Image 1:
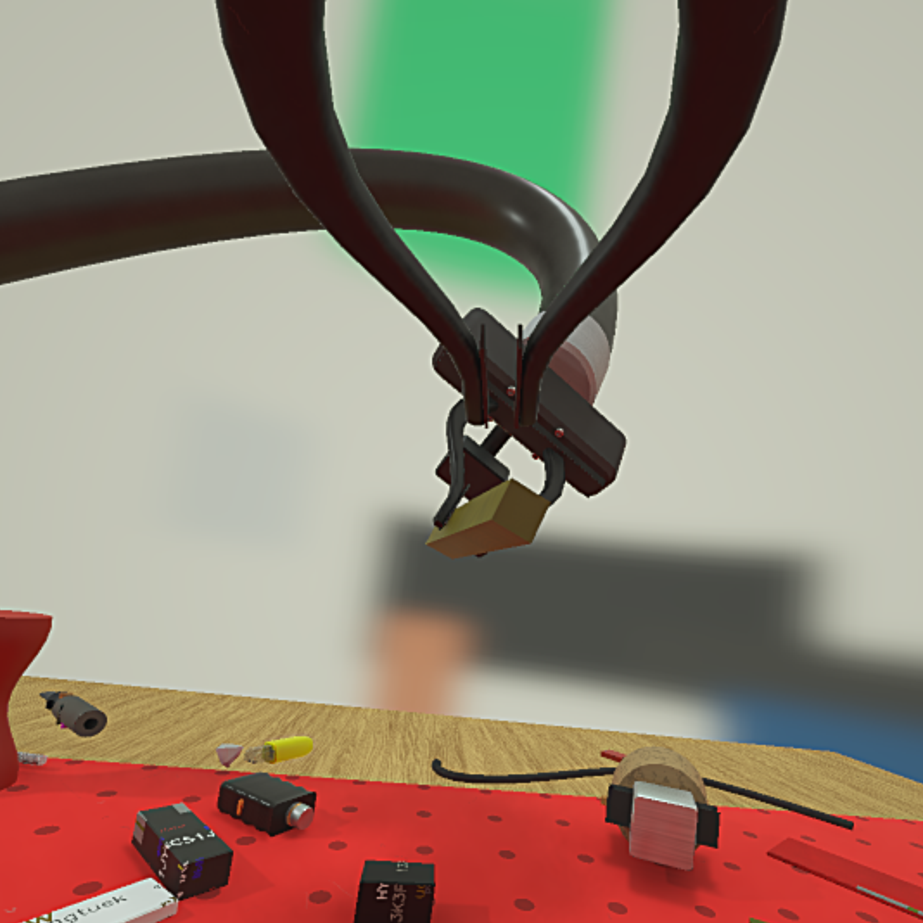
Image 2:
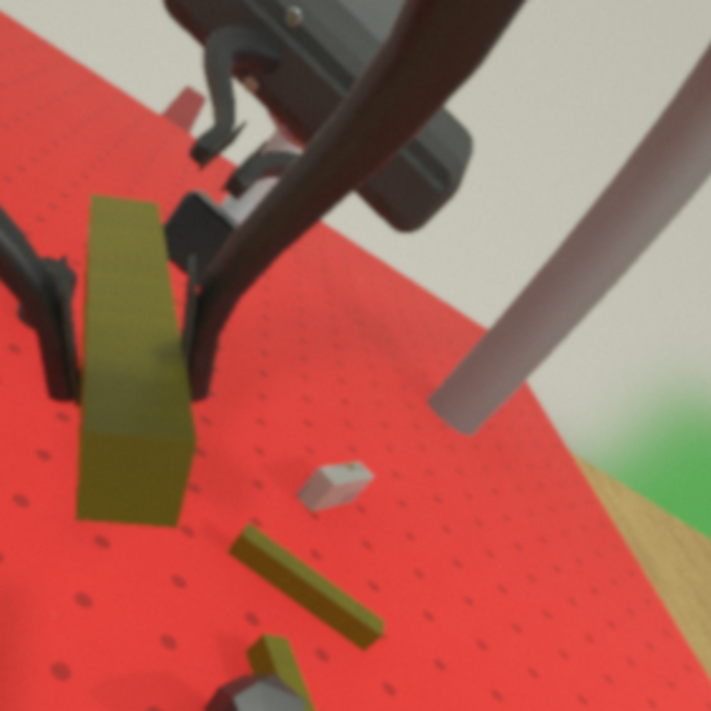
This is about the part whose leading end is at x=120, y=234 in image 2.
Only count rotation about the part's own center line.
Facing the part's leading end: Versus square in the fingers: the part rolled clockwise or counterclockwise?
Counterclockwise
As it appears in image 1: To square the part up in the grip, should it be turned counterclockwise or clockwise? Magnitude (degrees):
7° clockwise
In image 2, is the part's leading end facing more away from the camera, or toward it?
Away
